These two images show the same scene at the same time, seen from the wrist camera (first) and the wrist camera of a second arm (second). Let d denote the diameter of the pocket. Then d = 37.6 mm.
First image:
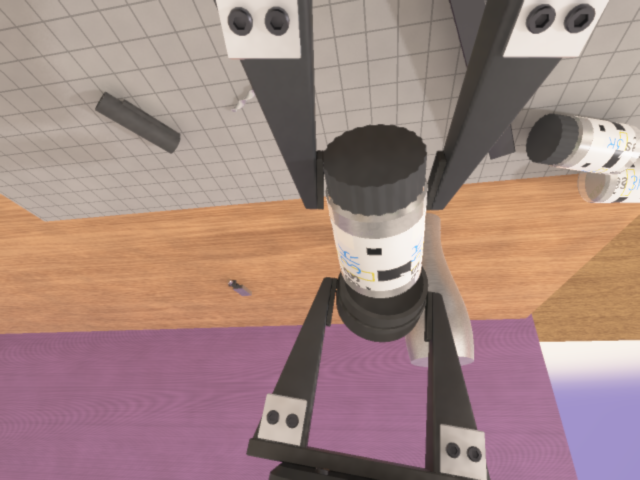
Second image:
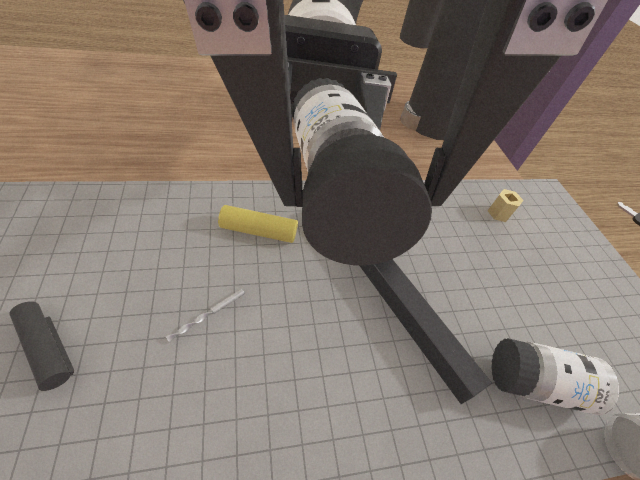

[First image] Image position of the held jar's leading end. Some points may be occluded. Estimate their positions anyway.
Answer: (380, 266)
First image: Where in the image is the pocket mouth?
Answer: (383, 278)
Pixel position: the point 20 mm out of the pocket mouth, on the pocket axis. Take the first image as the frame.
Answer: (389, 255)
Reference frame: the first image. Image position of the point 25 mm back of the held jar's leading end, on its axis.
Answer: (377, 229)
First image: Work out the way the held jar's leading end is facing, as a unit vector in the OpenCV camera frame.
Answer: [0.17, 0.65, 0.74]
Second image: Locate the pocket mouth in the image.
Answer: (359, 183)
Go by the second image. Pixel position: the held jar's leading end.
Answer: (349, 164)
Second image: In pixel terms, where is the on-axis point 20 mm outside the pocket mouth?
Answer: (354, 156)
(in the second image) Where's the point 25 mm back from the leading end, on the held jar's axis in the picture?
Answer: (336, 138)
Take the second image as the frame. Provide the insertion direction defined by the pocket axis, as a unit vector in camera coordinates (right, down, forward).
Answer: [0.02, 0.69, -0.72]
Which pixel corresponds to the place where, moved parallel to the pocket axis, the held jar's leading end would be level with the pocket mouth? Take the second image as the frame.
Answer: (352, 180)
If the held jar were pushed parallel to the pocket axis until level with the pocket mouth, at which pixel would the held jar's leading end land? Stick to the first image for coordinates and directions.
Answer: (377, 280)
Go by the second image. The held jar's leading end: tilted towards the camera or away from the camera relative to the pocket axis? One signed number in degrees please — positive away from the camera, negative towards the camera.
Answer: -1
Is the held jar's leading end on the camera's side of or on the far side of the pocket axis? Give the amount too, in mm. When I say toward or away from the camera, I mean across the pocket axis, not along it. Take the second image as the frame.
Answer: 2 mm to the camera's side
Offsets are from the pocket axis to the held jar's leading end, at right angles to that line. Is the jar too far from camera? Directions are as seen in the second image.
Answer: No
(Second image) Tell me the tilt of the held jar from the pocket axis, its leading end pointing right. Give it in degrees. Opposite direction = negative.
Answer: 10
